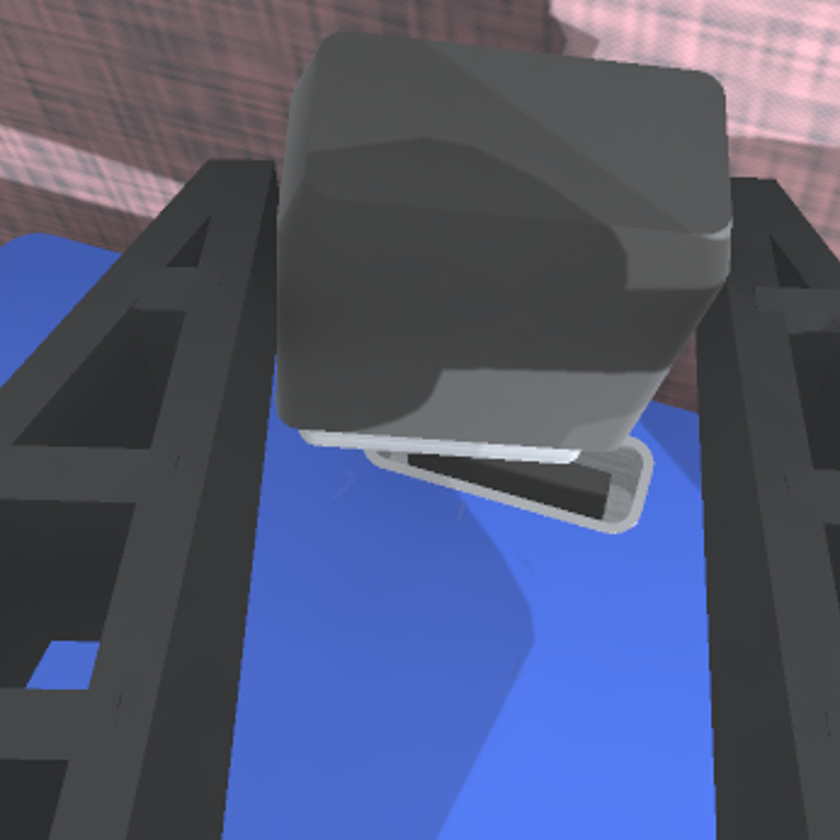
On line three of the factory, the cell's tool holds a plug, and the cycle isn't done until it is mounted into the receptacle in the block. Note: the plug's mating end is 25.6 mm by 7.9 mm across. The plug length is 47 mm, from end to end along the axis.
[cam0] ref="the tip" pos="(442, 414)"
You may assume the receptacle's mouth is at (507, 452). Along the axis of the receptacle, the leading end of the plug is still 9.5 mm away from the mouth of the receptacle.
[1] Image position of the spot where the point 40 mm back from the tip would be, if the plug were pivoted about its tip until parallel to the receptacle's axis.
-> (421, 163)
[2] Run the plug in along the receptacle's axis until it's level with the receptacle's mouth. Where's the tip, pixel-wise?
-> (445, 455)
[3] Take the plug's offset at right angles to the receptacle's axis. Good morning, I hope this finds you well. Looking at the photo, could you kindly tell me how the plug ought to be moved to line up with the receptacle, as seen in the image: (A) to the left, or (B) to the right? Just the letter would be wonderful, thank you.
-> B
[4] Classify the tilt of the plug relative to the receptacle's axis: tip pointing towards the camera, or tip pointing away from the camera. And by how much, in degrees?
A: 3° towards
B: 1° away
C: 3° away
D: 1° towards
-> C
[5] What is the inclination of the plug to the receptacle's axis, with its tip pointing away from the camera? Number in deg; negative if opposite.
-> 3
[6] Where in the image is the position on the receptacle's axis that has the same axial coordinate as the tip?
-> (508, 411)
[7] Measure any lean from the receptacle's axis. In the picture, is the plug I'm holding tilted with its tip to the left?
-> Yes
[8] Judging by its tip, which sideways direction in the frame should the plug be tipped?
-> Right
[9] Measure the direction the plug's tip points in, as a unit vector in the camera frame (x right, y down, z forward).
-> [-0.16, 0.45, 0.88]
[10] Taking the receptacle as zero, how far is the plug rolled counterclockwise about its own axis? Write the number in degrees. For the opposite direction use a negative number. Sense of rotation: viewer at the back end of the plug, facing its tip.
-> 16
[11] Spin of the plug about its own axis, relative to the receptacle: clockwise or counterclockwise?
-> counterclockwise
